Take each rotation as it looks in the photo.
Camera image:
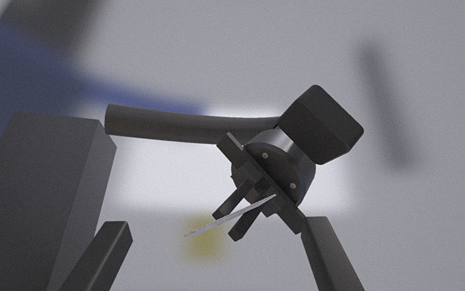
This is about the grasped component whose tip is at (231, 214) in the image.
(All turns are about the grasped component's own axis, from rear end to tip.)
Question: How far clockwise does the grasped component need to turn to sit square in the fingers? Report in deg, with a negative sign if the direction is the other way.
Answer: -20

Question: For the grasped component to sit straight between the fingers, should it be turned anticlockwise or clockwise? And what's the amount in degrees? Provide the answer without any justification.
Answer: Anticlockwise, 20°
